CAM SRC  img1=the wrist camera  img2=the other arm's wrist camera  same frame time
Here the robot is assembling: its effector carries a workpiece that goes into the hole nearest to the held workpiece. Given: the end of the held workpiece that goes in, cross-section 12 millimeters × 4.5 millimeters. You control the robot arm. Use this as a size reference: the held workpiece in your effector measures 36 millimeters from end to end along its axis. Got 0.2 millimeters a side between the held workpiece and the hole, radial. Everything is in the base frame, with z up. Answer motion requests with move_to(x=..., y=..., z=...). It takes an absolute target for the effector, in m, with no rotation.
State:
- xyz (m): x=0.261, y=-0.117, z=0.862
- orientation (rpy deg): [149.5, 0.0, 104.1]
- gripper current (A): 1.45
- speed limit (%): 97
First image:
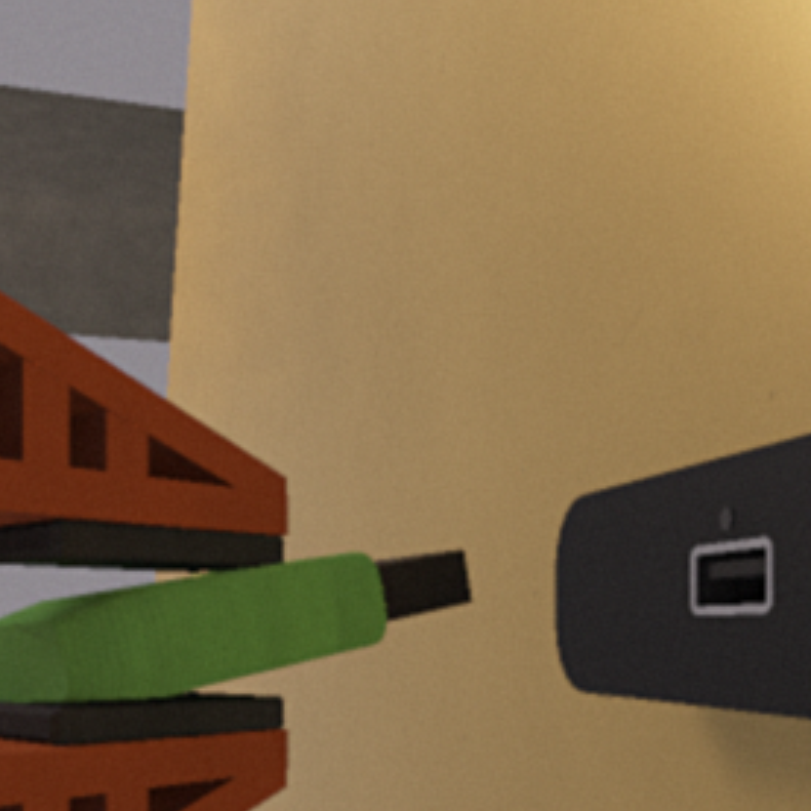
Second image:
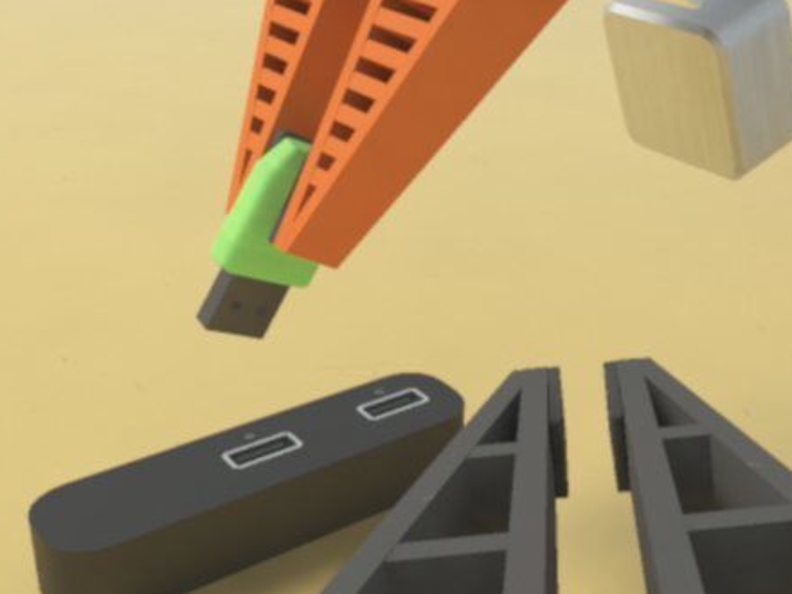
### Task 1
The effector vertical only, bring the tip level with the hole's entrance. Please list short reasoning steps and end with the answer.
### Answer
Now at x=0.261, y=-0.117, z=0.862
Move by x=0.000, y=0.000, z=-0.027
x: 0.261 + 0.000 = 0.261
y: -0.117 + 0.000 = -0.117
z: 0.862 - 0.027 = 0.835
Answer: move_to(x=0.261, y=-0.117, z=0.835)
